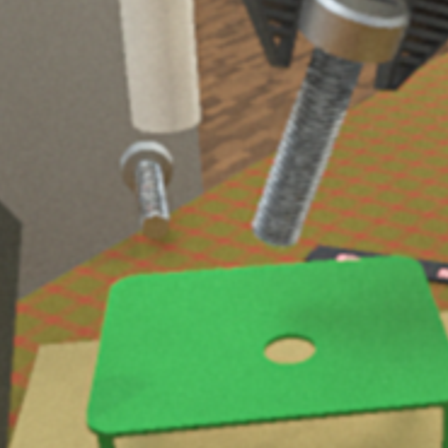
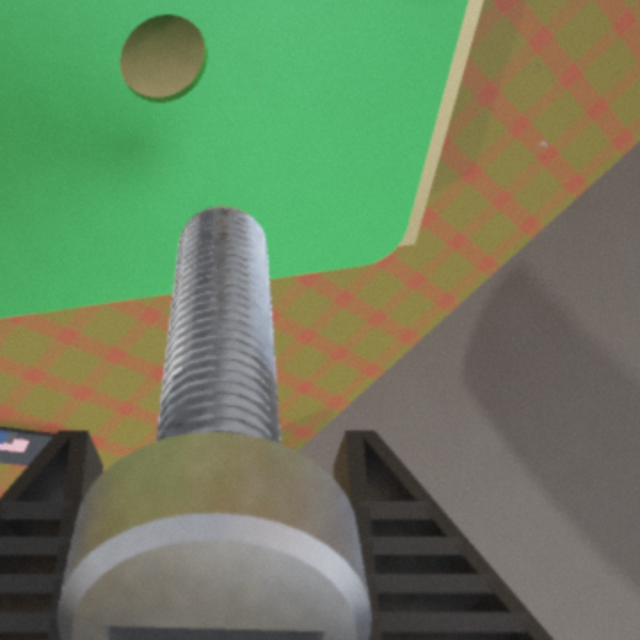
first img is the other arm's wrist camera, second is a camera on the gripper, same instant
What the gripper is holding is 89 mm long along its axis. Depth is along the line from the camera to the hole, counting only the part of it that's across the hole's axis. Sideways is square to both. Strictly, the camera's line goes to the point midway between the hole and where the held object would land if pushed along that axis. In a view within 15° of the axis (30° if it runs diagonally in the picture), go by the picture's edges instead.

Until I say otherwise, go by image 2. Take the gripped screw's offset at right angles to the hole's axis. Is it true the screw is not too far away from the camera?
No

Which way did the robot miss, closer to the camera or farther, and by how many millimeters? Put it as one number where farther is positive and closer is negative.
+17.2 mm

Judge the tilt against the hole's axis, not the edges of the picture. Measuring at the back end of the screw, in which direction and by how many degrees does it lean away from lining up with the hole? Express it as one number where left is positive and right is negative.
+10.6°

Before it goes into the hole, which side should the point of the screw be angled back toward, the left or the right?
It should be angled back toward the left.

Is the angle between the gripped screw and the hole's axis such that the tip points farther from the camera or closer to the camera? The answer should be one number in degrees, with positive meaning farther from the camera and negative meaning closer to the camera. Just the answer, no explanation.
+19.1
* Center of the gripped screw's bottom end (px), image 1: (274, 232)
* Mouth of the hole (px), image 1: (289, 347)
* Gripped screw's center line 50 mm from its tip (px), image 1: (319, 108)
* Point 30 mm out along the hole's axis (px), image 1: (285, 268)
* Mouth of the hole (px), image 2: (164, 60)
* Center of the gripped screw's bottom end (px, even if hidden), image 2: (222, 245)
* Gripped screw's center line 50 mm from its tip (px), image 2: (219, 406)
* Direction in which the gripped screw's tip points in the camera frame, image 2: [0.00, -0.59, 0.80]
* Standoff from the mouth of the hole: 33.5 mm
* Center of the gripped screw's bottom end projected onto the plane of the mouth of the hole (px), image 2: (174, 146)
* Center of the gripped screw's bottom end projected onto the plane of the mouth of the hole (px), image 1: (279, 319)

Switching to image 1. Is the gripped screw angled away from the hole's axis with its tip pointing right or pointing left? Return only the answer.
Left

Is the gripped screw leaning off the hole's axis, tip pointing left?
Yes
